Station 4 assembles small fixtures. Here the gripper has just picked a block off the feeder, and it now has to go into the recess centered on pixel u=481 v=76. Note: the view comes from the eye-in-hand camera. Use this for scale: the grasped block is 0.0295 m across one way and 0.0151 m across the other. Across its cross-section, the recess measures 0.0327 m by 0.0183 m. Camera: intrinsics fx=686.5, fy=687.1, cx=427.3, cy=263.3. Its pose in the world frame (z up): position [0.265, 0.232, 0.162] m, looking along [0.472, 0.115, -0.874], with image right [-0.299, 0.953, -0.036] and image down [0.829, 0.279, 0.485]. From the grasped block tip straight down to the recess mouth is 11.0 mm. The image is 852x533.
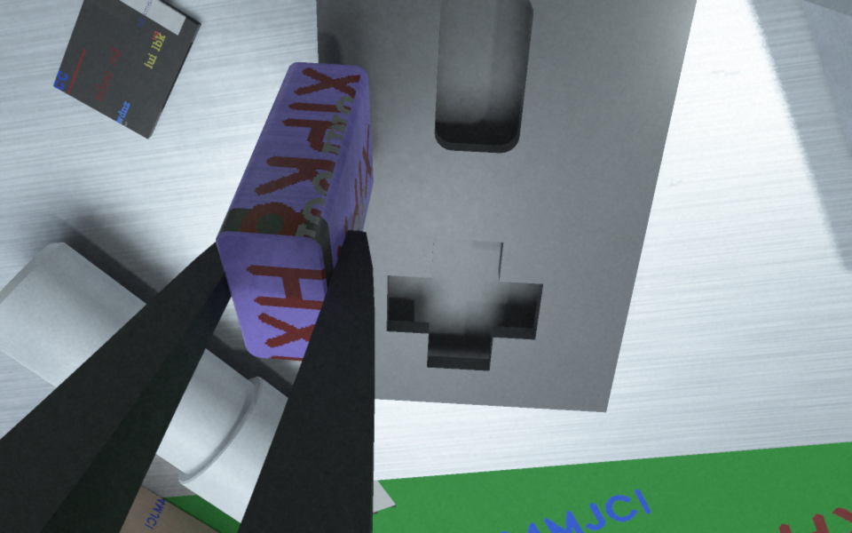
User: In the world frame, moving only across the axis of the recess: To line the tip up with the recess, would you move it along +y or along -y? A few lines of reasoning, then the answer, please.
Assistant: Move right ≈ 27.0 mm, along [-0.08, 1.00, 0.00]
Move farther from the camera ≈ -14.3 mm, along [1.00, 0.08, 0.00]
y: 27.0 × 1.0 + -14.3 × 0.08 = 25.9 mm
Answer: +y
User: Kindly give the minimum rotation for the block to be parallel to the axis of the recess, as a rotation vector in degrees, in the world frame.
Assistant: [2, -17, 0]
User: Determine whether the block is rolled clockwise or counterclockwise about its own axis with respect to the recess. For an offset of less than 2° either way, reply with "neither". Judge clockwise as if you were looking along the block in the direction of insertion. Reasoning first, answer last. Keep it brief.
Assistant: Across its tip, its midline runs from (298,126) to (369,131)
Matched to the recess, that would run from (298,126) to (369,131)
So it's rolled about 0°
Answer: neither
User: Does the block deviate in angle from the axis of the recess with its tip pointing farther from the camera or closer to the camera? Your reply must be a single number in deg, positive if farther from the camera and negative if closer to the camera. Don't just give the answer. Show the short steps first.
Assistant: Tip at (333,129)
30 mm back along its center line: (301,233)
If it were straight, that would be at (304,187)
The difference has a component of 49.3 px farther from the camera
At about 5.44 px/mm, that's 49.3 / 5.44 = 9.1 mm
Its back end leans asin(9.1 / 30) = 18° that way, so its tip points closer to the camera
Answer: -18
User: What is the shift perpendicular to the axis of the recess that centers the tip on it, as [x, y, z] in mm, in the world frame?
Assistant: [-16.5, 25.7, 0.0]
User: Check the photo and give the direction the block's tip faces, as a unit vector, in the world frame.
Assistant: [-0.30, -0.04, -0.95]
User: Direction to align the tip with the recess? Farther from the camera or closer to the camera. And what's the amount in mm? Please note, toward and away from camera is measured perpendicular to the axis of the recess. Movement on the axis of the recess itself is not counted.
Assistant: closer, 14.3 mm
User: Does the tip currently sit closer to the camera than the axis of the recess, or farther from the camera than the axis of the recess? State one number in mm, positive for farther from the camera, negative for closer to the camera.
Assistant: 14.3
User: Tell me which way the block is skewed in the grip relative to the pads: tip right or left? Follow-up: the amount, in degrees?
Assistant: right, 2°
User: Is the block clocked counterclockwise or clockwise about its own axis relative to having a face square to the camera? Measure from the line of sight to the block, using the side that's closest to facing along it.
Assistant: counterclockwise
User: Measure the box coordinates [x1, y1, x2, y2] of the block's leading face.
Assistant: [289, 62, 372, 187]
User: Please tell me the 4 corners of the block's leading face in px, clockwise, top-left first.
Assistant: (289,62), (366,67), (372,187), (306,182)
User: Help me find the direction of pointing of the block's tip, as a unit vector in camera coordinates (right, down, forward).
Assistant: [0.09, -0.72, 0.69]
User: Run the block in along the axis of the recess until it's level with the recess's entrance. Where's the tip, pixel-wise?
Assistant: (341,113)
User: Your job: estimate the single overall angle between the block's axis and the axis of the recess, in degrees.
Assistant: 18°
